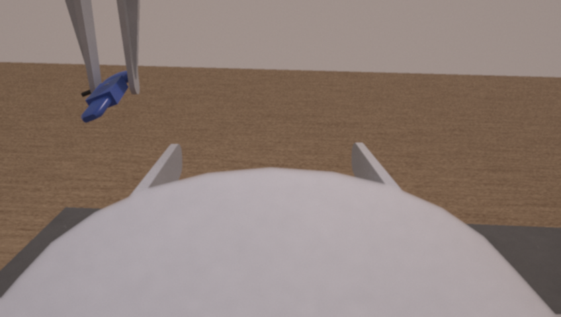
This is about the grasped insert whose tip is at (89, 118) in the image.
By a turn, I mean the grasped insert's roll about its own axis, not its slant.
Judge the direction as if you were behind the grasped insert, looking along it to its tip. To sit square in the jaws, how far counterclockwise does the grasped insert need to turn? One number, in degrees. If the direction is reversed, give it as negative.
+17
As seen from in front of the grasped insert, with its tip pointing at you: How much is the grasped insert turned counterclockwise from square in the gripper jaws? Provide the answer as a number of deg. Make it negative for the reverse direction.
+17
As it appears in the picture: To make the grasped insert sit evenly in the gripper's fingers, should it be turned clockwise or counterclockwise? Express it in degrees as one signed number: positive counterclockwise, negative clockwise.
-17
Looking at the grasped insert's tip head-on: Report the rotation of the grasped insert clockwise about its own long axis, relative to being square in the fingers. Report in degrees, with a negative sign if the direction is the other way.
-17
